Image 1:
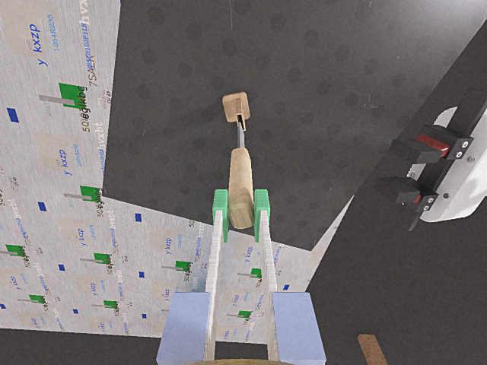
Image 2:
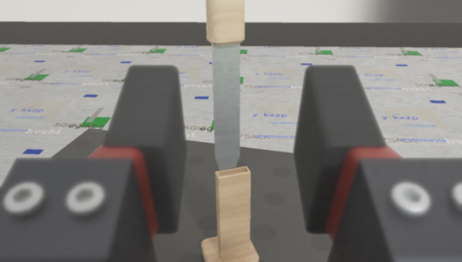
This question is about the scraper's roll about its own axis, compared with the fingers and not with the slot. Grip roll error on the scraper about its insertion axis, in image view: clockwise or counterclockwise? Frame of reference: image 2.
counterclockwise
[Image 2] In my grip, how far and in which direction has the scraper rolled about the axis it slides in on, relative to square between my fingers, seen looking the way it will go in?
16° counterclockwise
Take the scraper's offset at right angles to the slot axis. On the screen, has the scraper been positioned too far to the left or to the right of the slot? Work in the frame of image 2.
It has been positioned too far to the left.
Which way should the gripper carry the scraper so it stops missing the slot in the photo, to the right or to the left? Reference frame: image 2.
It should carry it to the right.
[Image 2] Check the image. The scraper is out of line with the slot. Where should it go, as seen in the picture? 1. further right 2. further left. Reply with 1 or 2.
1
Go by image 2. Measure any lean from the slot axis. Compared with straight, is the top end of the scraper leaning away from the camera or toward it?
Away
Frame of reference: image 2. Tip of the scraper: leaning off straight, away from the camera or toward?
Toward
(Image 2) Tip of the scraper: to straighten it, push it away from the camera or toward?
Away
